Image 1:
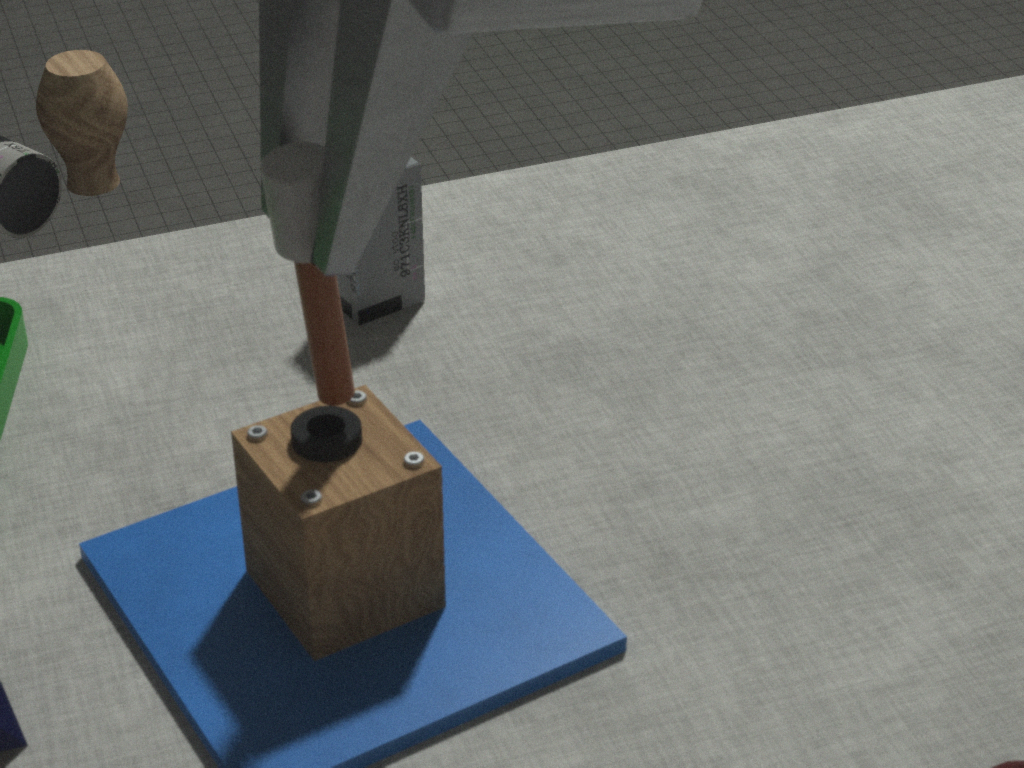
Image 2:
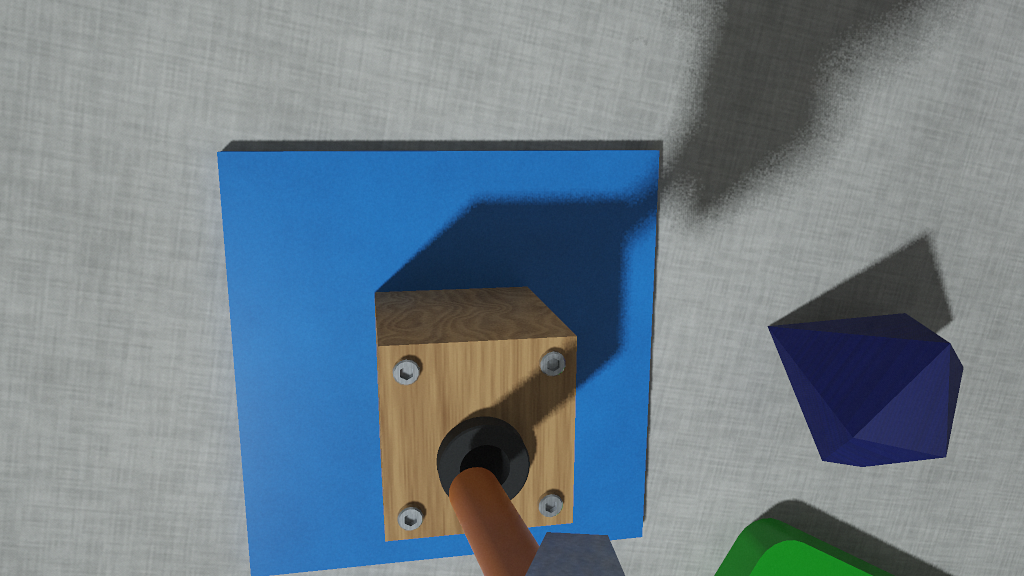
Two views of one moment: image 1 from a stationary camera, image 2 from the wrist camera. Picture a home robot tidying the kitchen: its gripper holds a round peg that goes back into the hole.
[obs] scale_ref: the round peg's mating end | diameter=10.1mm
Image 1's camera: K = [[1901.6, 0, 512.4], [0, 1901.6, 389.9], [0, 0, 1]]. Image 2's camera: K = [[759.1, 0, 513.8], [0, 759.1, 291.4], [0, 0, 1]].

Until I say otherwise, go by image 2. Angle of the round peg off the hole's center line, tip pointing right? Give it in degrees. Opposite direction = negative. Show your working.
Tip at x=473, y=490
20 mm back along its center line: x=500, y=540
If it were straight, that would be at x=489, y=544
The difference has a component of 11.7 px right
At about 5.88 px/mm, that's 11.7 / 5.88 = 2.0 mm
Its tail end leans asin(2.0 / 20) = 6° that way, so its tip points left
So: -6
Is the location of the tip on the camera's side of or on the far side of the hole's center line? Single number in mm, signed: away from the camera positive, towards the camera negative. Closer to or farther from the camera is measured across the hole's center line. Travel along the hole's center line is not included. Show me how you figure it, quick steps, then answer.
Image 2: tip at x=473, y=490, hole at x=485, y=468
Image 1: tip at x=336, y=394, hole at x=325, y=425
Let g be the gap along the axis, d the offset away from image 2's camera, and s the offset to the right in image 2
s ≈ -3.6 mm
In image 2 it looks 3.1 mm out along the axis: 0.45 g + 0.89 d + 0.02 s = 3.1
In image 1 it looks 8.2 mm out along the axis: 0.8 g + 0.46 d - 0.39 s = 8.2
Solving: g = 9.1 mm, d = -1.0 mm
So: -1.0
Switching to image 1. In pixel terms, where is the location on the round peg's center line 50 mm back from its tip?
x=311, y=244
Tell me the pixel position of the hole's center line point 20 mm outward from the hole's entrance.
x=321, y=366
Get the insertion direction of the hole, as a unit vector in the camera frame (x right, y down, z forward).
[0.00, 0.81, 0.59]
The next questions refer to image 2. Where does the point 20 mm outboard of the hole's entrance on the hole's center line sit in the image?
x=501, y=516
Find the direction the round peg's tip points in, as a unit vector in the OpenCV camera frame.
[-0.28, -0.18, 0.94]
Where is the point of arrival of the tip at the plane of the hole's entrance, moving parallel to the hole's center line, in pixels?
x=467, y=469
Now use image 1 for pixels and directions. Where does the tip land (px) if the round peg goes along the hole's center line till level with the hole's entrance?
x=338, y=421
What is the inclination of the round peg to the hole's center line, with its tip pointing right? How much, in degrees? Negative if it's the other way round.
4
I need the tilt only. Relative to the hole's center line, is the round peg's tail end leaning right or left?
Left
